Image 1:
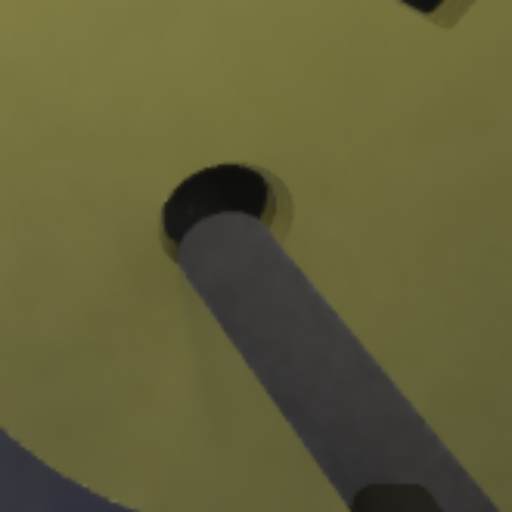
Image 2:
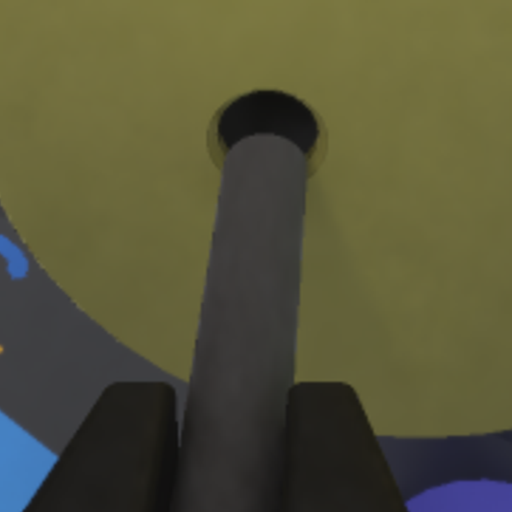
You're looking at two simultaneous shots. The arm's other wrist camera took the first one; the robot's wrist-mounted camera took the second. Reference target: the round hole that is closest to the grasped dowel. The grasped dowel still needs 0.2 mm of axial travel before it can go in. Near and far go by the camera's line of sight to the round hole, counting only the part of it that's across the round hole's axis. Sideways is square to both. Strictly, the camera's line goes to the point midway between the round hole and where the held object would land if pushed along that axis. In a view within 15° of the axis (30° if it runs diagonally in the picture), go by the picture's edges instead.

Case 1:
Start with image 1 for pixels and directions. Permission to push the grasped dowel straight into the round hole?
No. Shift the grasped dowel 1.4 mm right and 1.5 mm toward the camera. Then slide it straight in.
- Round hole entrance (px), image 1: [225, 219]
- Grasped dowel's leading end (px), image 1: [220, 245]
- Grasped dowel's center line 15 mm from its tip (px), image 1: [357, 425]
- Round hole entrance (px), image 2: [267, 140]
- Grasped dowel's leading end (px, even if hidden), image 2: [265, 164]
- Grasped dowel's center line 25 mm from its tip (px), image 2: [231, 476]
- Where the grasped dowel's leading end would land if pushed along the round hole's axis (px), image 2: [266, 162]
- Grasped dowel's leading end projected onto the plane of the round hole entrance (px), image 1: [219, 243]
